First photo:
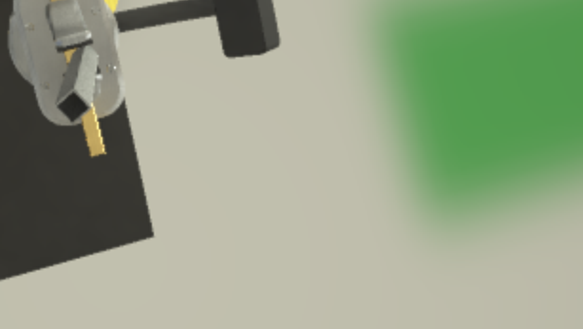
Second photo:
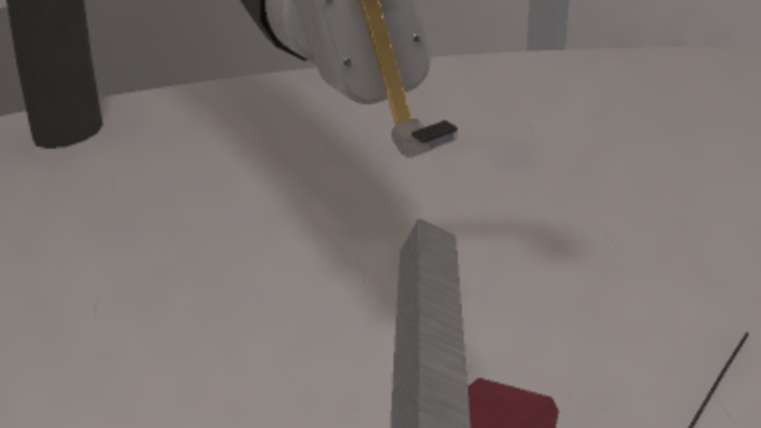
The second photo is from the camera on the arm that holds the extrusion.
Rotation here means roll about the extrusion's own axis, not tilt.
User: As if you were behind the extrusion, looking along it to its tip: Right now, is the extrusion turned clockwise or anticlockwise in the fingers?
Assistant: Clockwise

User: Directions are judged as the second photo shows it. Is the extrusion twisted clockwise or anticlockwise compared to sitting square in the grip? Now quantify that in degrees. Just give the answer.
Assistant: Clockwise, 28°

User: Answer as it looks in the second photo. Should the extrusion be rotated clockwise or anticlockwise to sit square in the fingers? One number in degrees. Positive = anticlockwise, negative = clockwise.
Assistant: 28

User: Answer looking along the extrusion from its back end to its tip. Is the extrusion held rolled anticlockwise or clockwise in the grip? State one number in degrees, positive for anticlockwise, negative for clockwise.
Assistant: -28
